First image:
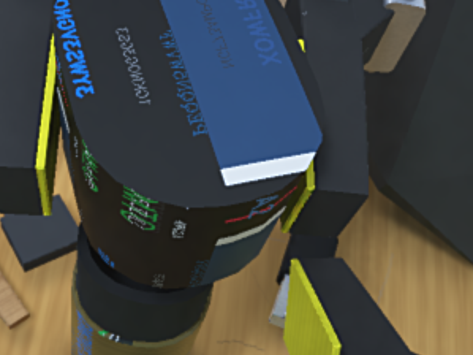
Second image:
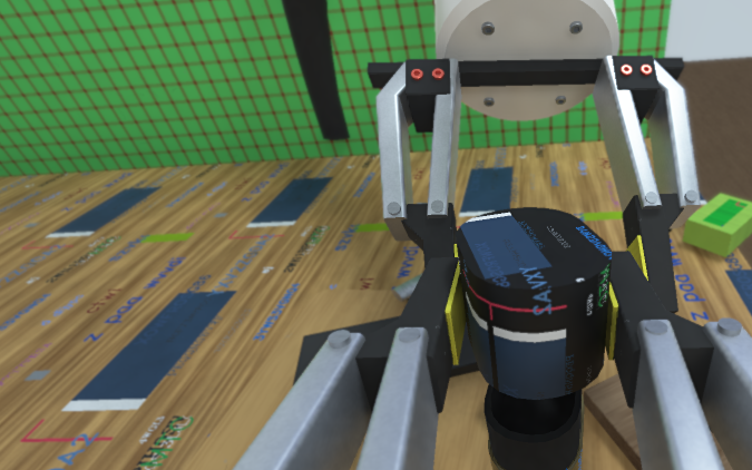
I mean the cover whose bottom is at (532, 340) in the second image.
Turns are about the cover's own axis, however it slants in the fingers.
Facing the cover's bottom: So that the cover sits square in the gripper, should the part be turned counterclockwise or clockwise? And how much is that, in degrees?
17° counterclockwise
